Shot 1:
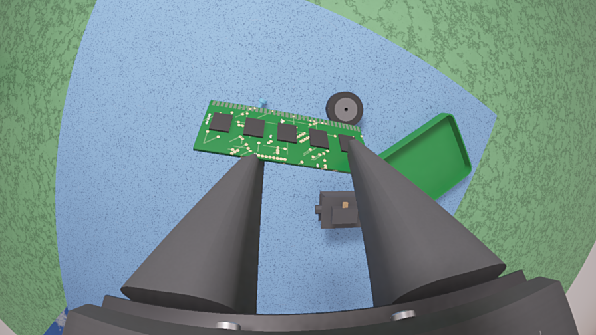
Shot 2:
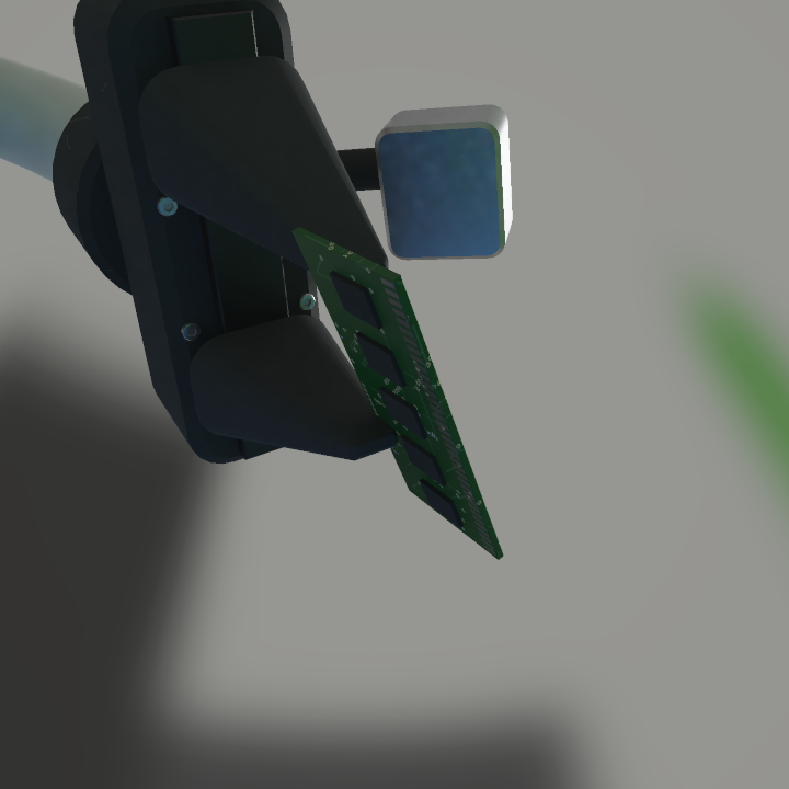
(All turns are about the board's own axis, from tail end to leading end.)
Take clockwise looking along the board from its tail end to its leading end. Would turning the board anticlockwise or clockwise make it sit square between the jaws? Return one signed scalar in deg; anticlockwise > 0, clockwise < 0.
18

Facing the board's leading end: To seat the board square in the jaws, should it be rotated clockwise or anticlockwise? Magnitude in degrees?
clockwise, 18°

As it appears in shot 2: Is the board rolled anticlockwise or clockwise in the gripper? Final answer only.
anticlockwise
